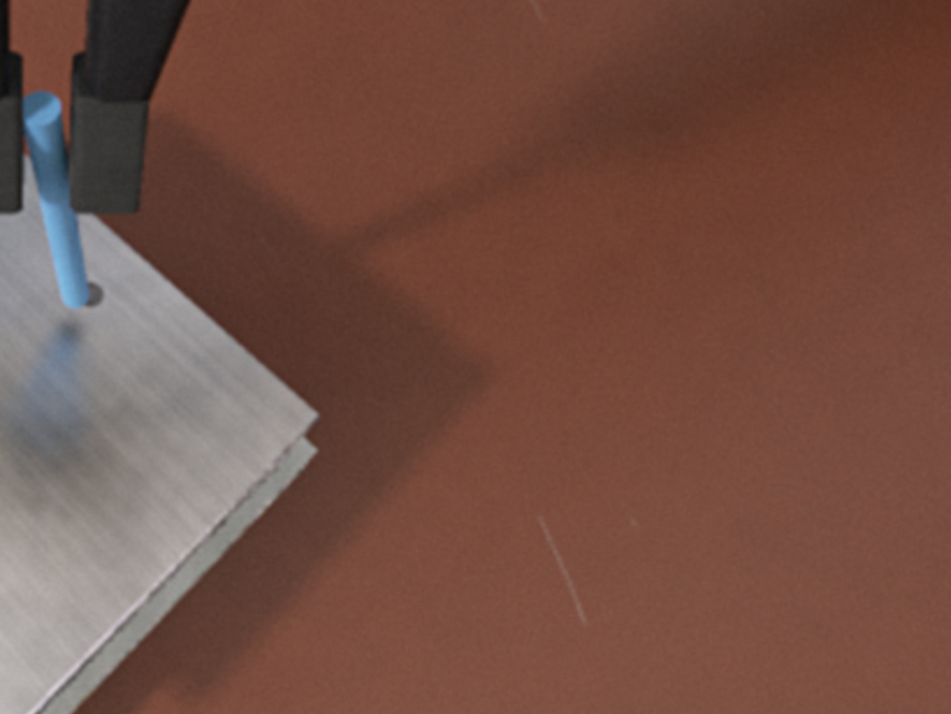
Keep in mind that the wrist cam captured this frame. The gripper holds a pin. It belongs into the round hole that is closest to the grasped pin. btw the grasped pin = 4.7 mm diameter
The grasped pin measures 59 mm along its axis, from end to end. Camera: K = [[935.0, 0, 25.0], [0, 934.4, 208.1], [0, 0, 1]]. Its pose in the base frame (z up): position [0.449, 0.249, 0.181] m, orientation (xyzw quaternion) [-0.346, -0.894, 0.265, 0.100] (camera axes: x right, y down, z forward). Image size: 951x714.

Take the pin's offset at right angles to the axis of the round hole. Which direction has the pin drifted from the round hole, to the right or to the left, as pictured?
It has drifted to the left.

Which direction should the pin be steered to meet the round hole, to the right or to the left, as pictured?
It should be steered to the right.

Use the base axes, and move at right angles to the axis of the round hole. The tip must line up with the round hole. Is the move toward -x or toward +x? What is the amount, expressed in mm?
4.7 mm -x

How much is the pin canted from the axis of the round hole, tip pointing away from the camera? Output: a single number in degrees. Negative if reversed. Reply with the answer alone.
7

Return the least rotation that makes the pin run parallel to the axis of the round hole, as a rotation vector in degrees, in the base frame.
[0, -9, 0]

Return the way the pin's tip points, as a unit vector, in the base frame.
[-0.16, 0.00, -0.99]

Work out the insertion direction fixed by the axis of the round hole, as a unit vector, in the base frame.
[0.00, 0.00, -1.00]

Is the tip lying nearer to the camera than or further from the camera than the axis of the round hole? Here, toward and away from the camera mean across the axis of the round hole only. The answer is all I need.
nearer

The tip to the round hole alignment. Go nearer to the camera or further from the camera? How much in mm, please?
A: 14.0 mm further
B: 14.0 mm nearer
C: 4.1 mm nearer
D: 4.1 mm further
D

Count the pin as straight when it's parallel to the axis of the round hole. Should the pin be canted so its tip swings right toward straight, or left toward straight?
Left

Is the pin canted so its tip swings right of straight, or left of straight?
Right

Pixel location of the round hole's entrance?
x=89, y=294

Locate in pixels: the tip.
x=75, y=295

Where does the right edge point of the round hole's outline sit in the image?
x=104, y=295

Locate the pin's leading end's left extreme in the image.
x=62, y=294

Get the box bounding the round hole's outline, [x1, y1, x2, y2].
[75, 281, 104, 307]

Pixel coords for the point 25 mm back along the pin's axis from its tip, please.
x=64, y=233

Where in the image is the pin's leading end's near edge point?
x=74, y=308

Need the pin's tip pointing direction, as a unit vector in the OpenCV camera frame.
[0.12, 0.45, 0.89]

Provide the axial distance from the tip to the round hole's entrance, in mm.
6.8

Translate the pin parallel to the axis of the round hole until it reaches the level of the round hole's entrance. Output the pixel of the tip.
x=74, y=313
